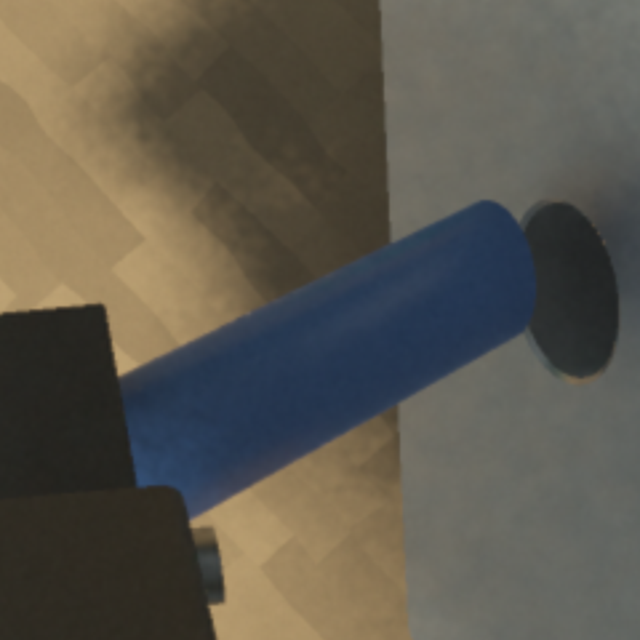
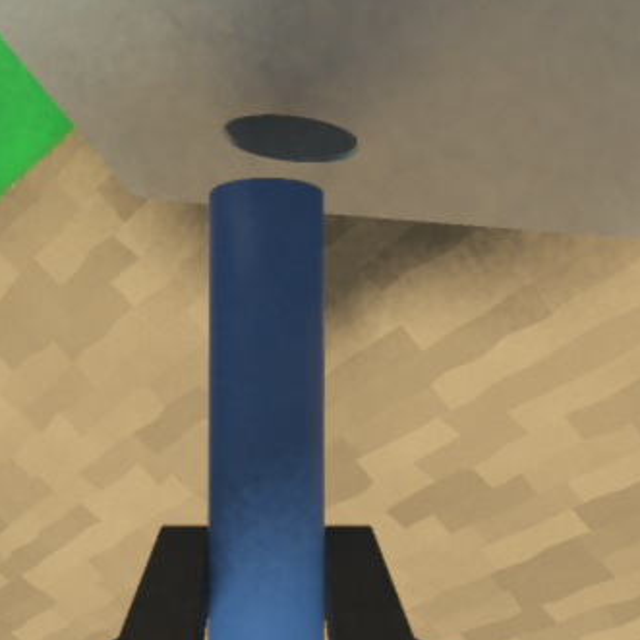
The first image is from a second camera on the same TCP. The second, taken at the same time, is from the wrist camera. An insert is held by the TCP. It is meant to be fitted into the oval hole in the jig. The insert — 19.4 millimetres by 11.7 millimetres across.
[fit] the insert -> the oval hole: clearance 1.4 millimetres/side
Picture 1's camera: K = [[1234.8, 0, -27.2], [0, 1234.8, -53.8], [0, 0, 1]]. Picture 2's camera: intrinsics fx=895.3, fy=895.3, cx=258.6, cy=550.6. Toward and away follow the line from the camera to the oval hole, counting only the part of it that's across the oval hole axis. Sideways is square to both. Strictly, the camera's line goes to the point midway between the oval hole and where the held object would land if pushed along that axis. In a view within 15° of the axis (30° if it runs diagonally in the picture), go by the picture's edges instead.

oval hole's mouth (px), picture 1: (563, 291)
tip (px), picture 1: (497, 269)
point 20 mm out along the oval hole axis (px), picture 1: (448, 324)
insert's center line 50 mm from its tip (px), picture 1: (179, 436)
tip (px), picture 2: (266, 192)
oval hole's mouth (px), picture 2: (290, 139)
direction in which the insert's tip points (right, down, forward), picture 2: [0.00, -1.00, 0.05]
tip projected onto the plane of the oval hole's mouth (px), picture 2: (274, 148)
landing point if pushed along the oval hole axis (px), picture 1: (539, 257)
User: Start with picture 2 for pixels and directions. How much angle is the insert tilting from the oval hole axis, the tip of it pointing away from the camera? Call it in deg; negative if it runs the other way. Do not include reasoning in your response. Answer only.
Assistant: +3
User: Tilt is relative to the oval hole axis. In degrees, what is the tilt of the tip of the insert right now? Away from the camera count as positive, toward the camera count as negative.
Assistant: +3°
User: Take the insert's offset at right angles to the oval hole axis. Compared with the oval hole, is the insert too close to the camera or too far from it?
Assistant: Too far
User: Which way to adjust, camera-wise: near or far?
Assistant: Near.
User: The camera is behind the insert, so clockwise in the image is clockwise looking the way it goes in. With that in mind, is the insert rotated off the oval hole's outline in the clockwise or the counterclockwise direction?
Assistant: It's rotated off in the clockwise direction.
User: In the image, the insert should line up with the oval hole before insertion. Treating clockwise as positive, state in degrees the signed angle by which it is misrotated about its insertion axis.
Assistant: +12°
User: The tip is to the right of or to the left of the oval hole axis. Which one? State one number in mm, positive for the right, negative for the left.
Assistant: -2.4
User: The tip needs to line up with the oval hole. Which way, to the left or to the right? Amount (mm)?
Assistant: right, 2.4 mm
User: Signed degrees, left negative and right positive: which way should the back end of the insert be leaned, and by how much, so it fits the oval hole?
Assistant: -10°
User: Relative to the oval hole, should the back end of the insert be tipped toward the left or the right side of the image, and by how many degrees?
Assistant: Toward the left side, 10 degrees
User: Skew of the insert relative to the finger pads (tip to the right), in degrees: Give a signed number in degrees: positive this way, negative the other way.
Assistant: 0
